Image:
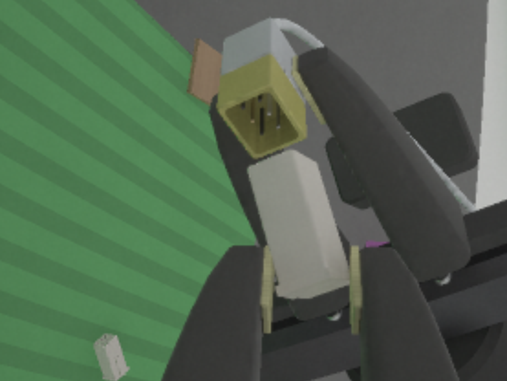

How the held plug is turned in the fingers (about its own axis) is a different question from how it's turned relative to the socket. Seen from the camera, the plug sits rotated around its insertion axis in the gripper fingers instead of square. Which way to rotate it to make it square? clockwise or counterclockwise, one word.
clockwise
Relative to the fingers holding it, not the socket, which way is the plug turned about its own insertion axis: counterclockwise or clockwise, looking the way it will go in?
Counterclockwise
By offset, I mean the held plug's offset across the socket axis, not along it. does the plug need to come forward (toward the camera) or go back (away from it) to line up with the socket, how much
forward, 2.2 mm
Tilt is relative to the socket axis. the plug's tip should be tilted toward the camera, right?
no
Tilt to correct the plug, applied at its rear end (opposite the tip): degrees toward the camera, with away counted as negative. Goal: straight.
28°
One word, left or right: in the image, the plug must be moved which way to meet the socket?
left
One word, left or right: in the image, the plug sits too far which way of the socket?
right
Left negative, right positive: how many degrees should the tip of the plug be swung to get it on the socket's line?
15°
